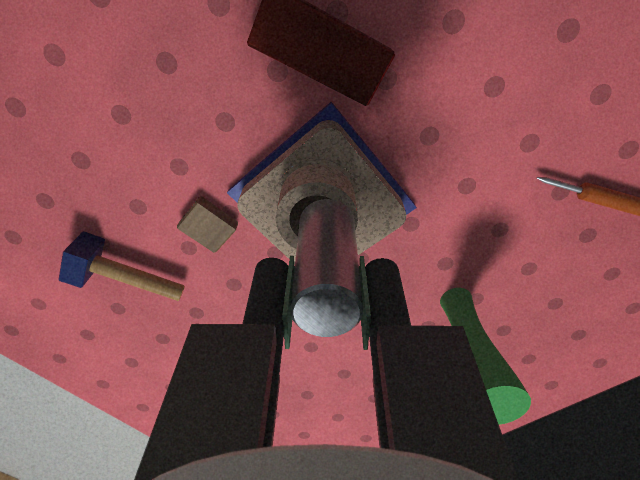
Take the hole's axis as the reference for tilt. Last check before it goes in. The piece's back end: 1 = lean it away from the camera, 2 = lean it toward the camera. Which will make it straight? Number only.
2
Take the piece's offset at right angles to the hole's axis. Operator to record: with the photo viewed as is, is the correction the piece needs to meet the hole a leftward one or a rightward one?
Leftward
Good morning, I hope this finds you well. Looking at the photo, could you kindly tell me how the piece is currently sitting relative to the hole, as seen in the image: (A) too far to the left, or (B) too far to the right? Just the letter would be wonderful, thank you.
B
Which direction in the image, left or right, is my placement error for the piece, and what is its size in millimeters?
Right, 4.3 mm
